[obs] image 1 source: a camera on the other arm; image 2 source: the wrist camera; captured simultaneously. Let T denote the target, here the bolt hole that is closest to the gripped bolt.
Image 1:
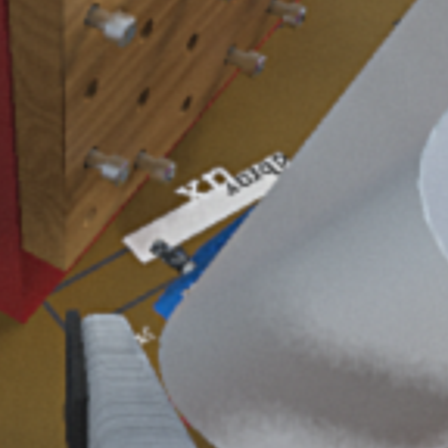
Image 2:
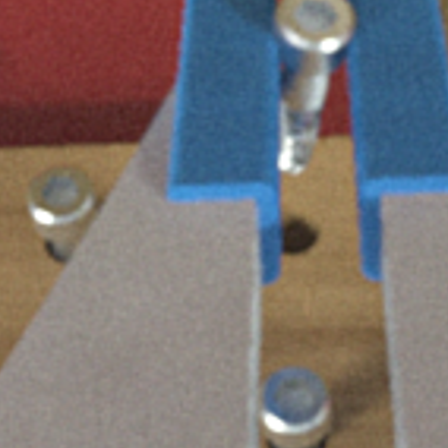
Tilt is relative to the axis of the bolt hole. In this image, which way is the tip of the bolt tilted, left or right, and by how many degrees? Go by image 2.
Left, 8 degrees

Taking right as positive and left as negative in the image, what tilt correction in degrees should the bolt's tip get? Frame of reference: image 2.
8°

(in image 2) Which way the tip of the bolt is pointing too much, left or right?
It points too much to the left.

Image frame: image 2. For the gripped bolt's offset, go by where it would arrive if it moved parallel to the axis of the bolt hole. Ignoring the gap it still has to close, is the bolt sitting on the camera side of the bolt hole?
Yes

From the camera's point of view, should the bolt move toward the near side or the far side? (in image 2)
Toward the far side.

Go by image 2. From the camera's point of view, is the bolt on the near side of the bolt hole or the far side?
The near side.
